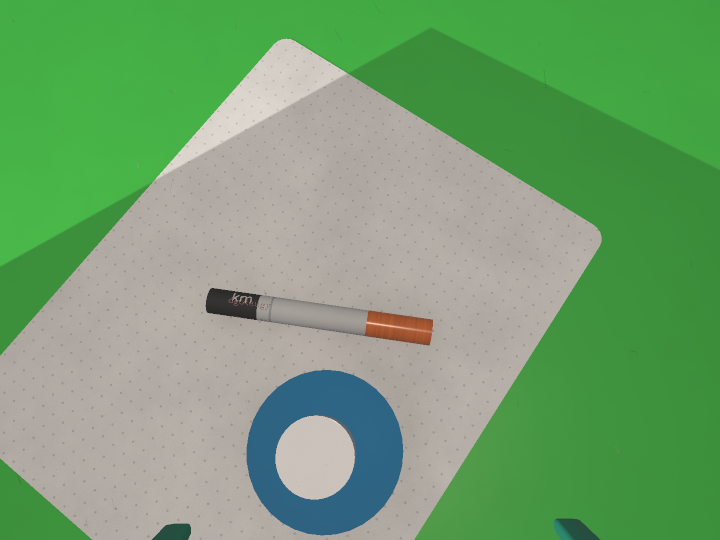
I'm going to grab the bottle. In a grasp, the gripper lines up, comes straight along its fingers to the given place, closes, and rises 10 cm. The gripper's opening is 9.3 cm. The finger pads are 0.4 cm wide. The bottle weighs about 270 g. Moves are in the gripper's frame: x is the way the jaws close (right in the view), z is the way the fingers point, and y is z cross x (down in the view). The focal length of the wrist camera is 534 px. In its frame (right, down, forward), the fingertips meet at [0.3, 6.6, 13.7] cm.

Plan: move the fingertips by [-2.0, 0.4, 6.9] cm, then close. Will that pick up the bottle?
Yes.

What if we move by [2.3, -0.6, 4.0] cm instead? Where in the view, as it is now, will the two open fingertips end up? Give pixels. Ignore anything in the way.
[300, 452] and [581, 448]

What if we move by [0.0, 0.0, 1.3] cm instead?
[206, 507] and [537, 503]

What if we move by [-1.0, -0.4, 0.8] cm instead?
[162, 500] and [506, 495]
